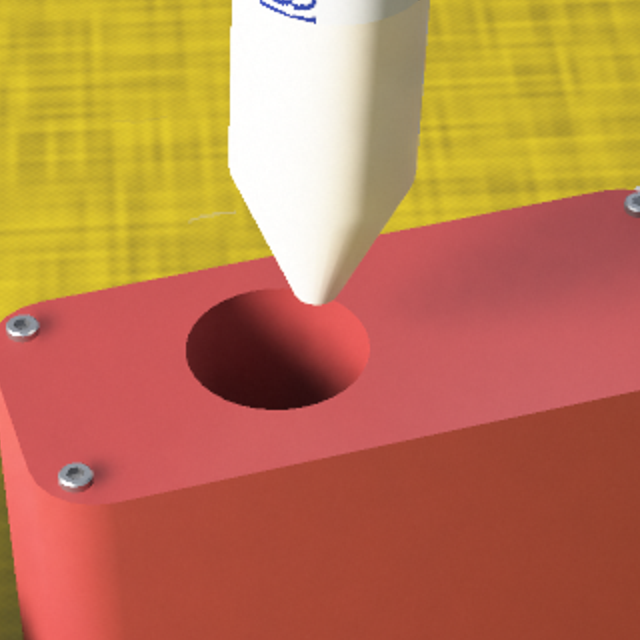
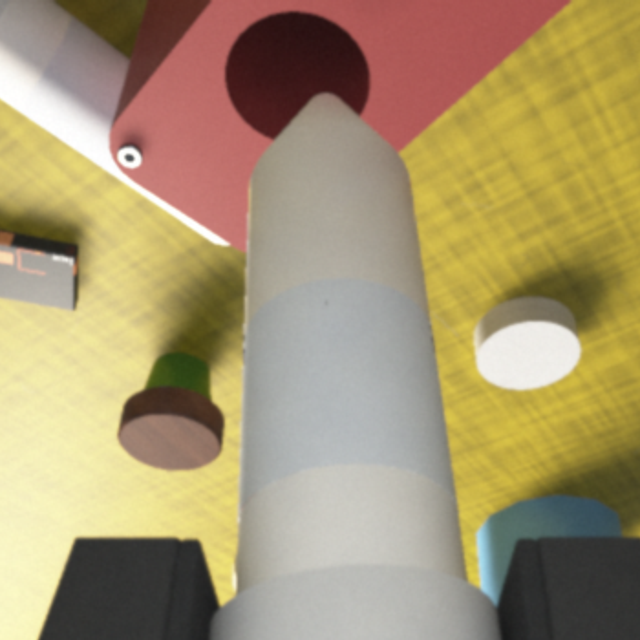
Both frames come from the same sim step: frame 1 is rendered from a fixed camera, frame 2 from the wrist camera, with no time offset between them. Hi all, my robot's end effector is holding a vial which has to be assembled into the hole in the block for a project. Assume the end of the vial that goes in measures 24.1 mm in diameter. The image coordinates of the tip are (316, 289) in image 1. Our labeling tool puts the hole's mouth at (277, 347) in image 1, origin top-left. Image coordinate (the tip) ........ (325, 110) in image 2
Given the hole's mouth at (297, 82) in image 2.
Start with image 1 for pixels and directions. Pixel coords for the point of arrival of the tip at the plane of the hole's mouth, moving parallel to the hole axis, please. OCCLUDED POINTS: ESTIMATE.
(317, 351)
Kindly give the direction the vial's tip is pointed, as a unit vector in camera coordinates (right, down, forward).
[-0.06, 0.68, 0.73]
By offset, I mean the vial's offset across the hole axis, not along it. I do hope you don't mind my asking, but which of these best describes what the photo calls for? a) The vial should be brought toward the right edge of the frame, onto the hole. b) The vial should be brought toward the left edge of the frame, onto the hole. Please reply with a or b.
b
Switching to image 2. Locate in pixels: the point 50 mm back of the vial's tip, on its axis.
(338, 336)
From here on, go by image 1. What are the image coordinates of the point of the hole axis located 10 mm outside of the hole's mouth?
(276, 291)
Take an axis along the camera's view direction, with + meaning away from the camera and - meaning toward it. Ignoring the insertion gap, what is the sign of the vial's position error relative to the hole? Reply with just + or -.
-
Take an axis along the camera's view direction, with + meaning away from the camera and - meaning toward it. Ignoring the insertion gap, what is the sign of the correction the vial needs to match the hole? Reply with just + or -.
+
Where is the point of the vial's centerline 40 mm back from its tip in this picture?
(328, 46)
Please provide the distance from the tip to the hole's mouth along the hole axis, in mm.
11.0 mm
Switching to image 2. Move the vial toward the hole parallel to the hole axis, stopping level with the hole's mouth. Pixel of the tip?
(327, 72)
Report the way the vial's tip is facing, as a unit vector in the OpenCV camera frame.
[-0.05, -0.81, 0.59]
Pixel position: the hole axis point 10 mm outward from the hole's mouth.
(295, 117)
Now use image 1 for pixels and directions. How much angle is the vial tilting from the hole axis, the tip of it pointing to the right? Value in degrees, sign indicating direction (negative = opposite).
-3
